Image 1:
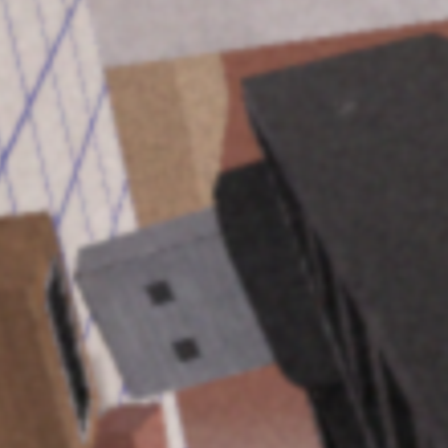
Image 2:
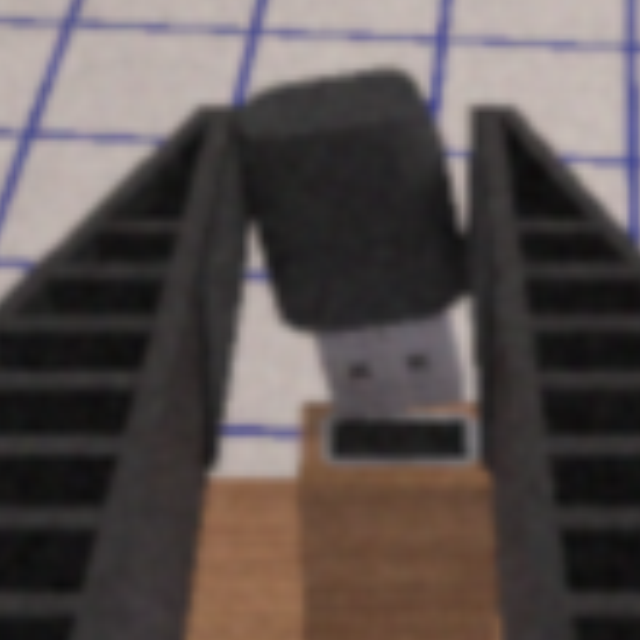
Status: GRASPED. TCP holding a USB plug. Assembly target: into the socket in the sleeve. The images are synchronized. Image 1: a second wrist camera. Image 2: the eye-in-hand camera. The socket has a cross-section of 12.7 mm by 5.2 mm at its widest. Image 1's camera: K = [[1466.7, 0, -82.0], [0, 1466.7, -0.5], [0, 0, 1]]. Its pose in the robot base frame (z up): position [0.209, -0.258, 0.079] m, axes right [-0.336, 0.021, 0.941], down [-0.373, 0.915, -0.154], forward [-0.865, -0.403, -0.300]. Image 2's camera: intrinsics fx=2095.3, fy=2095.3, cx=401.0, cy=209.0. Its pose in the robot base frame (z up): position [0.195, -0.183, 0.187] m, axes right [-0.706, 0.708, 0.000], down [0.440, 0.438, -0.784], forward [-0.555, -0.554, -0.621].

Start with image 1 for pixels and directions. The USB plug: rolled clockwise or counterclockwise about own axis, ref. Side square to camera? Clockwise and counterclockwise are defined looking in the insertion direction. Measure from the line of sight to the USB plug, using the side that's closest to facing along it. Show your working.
Across its tip, its midline runs from (73, 262) to (134, 386)
Square to the camera, that would run from (81, 250) to (128, 402)
So it's rolled about 31° counterclockwise
Final answer: counterclockwise
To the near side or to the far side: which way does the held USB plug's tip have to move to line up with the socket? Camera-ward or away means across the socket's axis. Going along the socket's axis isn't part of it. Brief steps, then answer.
Image 1: tip at (104, 325), socket at (68, 348)
Image 2: tip at (400, 398), socket at (399, 439)
Let g be the gap along the axis, d the offset away from image 1's camera, and s the offset downward in image 1
s ≈ -1.5 mm
In image 1 it looks 2.9 mm out along the axis: 0.97 g + 0.23 d = 2.9
In image 2 it looks 0.1 mm across the axis (right is positive): 0.56 d + 0.83 s = 0.1
Solving: g = 2.4 mm, d = 2.4 mm
Final answer: near side
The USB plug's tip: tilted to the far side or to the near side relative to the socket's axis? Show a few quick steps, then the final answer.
If it were straight, the USB plug would be seen about 78° from end-on
It's seen about 75° from end-on
Its rear end leans 78 - 75 = 3° to the near side, so its tip points to the far side
Final answer: far side
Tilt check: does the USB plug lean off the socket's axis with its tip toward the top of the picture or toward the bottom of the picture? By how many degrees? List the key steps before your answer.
Tip at (104, 325)
10 mm back along its center line: (227, 289)
If it were straight, that would be at (233, 313)
The difference has a component of 24.8 px toward the top of the picture
At about 13.57 px/mm, that's 24.8 / 13.57 = 1.8 mm
Its rear end leans asin(1.8 / 10) = 10° that way, so its tip points toward the bottom of the picture
Final answer: 10° down
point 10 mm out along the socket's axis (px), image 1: (199, 337)
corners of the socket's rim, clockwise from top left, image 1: (55, 258), (90, 395), (82, 438), (45, 297)
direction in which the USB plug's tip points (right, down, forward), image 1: [-0.89, 0.34, 0.31]
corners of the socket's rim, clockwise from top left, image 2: (330, 419), (468, 419), (470, 459), (328, 459)
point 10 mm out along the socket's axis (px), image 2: (399, 357)
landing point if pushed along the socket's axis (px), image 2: (400, 417)
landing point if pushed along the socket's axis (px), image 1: (74, 327)
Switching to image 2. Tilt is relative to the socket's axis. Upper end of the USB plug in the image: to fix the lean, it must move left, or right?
right
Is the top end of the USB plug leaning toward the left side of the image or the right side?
Left side
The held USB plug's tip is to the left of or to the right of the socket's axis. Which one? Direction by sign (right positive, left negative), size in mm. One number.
0.1
